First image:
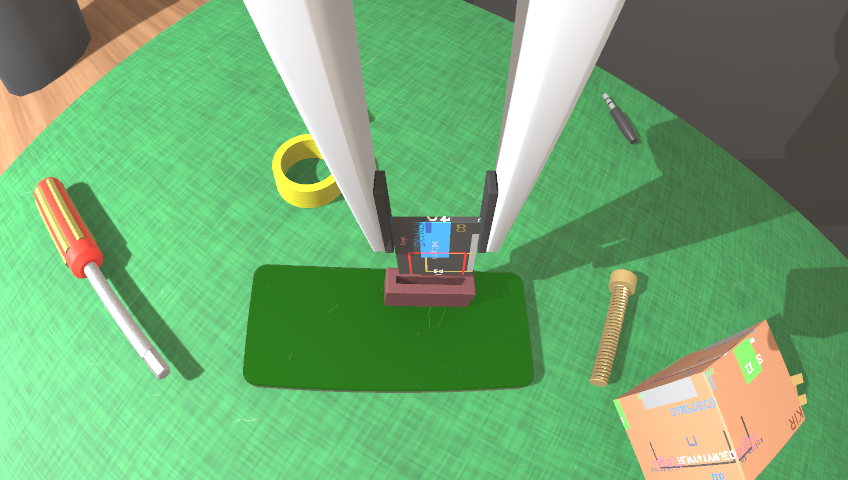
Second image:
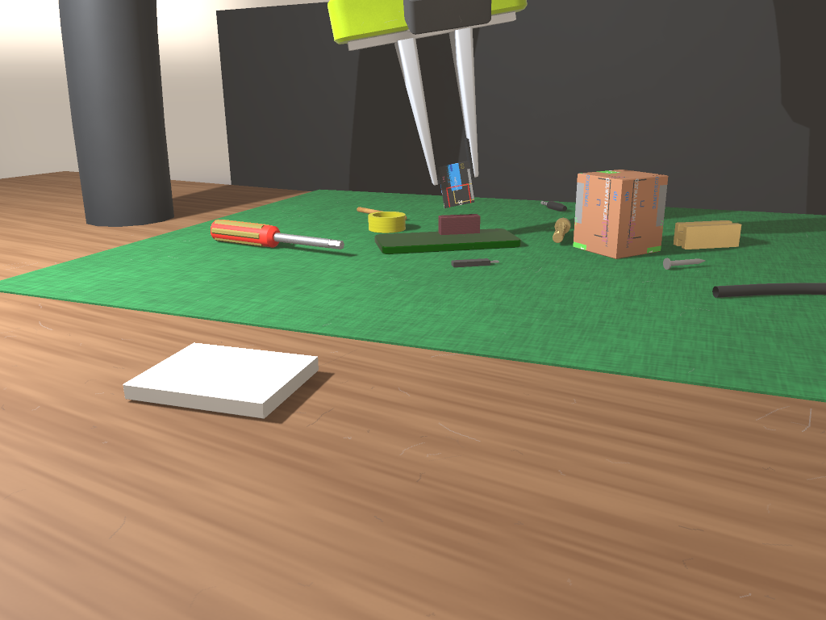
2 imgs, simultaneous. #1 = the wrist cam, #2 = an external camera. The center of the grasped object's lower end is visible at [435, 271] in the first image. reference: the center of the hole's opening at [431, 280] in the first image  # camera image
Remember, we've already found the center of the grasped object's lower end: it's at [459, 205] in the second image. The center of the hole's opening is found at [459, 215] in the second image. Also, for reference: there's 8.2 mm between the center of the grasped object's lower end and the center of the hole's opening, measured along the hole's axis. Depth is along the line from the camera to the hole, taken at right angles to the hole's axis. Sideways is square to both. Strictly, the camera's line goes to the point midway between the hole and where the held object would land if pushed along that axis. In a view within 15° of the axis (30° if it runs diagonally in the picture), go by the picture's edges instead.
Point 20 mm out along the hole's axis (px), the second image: [459, 189]
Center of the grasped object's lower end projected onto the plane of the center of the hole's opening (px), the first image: [431, 281]
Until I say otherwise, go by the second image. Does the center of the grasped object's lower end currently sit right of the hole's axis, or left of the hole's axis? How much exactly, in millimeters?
0 mm
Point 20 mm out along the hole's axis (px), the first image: [441, 255]
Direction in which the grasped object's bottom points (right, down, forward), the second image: [0.18, 0.94, 0.30]
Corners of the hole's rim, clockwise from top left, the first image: [396, 276], [465, 277], [466, 285], [396, 283]
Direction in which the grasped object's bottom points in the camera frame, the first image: [0.02, 0.50, 0.87]
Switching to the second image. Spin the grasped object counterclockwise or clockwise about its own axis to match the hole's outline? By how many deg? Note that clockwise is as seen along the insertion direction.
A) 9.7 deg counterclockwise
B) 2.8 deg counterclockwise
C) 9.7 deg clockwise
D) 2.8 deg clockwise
B
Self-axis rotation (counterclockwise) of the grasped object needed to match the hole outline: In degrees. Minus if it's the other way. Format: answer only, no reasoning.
+2.8
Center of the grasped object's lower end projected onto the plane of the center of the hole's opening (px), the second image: [459, 215]
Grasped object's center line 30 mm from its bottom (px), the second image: [453, 166]
